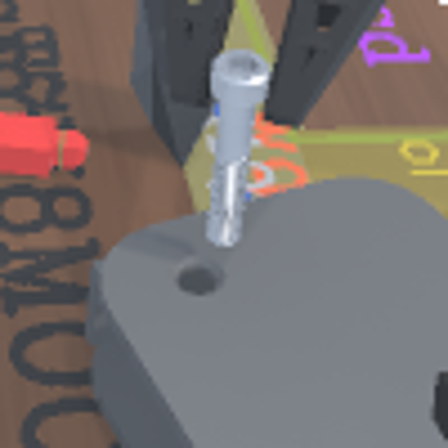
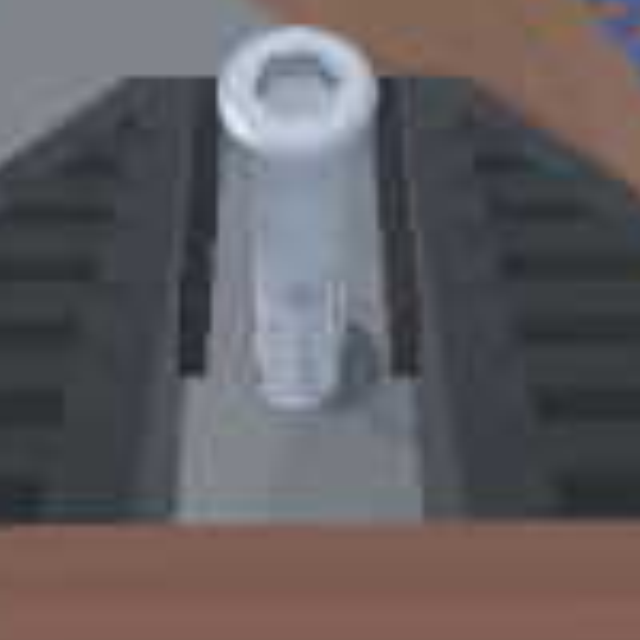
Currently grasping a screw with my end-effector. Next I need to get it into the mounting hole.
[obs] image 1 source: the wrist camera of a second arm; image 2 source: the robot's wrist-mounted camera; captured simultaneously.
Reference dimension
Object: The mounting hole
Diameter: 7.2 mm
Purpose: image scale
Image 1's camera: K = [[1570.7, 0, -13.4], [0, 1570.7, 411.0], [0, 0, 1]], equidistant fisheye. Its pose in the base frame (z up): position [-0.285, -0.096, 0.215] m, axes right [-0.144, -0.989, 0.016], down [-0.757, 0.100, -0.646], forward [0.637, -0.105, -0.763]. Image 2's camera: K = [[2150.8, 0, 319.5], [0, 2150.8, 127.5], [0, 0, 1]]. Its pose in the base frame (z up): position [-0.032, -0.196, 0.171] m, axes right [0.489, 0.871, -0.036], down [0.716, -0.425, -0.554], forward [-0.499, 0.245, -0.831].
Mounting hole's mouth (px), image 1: [197, 274]
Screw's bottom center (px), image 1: [223, 236]
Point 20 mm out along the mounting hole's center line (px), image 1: [210, 188]
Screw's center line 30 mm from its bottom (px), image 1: [238, 98]
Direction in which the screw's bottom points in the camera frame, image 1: [0.02, 0.66, 0.75]
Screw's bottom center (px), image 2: [299, 373]
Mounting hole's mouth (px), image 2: [338, 355]
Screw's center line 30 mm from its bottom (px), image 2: [297, 147]
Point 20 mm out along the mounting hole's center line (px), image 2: [330, 218]
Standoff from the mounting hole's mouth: 6 mm
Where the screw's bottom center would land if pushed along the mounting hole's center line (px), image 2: [302, 411]
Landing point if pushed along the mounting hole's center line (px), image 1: [219, 261]
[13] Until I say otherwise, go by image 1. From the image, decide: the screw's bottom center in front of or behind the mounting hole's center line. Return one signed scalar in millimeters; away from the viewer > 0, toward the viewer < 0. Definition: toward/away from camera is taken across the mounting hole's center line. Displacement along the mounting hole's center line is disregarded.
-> 4
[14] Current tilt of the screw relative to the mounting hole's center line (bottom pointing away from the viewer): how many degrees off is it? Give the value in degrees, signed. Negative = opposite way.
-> -1
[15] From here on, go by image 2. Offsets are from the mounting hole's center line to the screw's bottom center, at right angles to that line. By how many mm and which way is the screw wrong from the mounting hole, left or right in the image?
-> 3 mm left
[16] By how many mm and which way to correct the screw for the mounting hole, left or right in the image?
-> 3 mm right
